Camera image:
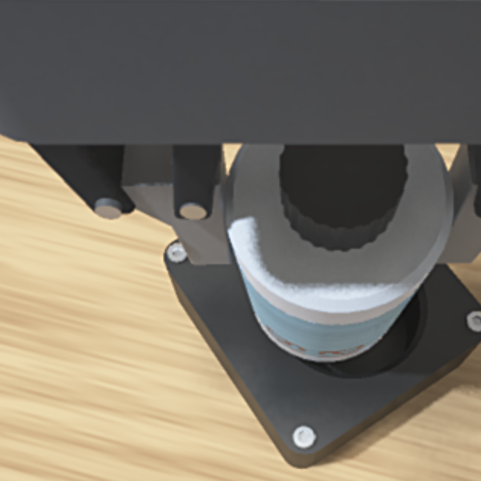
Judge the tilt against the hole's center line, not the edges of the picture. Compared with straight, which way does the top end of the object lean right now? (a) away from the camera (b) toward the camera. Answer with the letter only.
b
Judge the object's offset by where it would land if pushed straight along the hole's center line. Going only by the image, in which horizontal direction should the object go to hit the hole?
Rightward
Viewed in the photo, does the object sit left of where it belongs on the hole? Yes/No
Yes
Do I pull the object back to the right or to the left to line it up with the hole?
right
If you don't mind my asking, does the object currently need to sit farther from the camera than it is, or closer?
farther
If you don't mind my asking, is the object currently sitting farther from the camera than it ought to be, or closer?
closer
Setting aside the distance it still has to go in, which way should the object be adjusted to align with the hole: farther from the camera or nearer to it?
Farther
